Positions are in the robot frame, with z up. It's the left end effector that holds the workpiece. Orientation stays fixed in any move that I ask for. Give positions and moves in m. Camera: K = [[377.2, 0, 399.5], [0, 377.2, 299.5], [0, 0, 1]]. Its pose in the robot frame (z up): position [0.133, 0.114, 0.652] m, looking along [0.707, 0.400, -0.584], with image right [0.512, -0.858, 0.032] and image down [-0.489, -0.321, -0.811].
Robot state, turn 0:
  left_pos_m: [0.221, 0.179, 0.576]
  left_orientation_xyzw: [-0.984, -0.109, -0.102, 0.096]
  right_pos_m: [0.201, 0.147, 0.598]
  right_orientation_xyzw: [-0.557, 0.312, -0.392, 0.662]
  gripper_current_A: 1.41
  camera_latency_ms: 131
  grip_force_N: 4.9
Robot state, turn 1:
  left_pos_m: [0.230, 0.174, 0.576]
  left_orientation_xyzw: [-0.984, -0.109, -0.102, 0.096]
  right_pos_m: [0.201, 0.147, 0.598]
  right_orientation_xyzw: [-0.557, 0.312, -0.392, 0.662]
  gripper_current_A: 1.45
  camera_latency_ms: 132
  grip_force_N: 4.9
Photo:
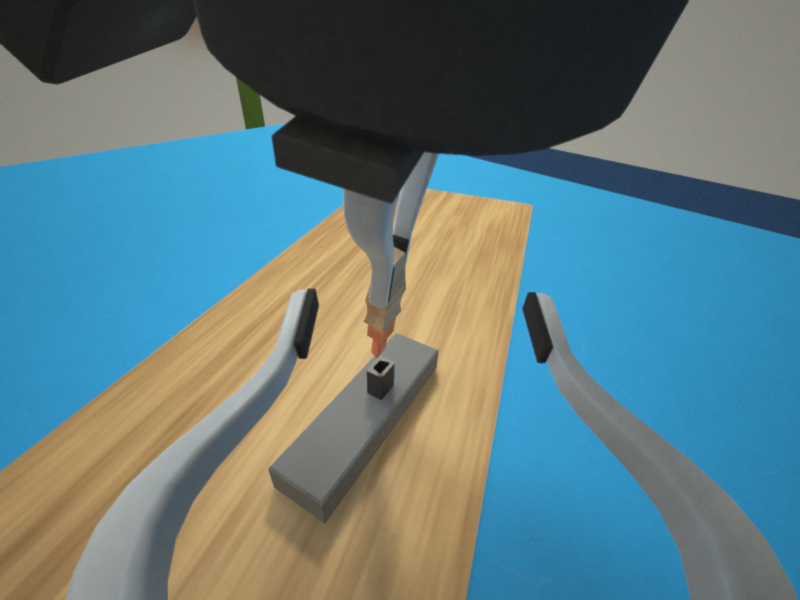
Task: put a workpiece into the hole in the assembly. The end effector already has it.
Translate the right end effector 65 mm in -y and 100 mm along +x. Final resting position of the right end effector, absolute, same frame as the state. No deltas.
[0.301, 0.082, 0.598]

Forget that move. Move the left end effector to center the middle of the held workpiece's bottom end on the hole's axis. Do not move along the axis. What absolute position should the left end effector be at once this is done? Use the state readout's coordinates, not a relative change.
[0.230, 0.172, 0.576]

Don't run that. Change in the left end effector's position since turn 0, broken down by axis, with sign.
[0.009, -0.005, 0.000]
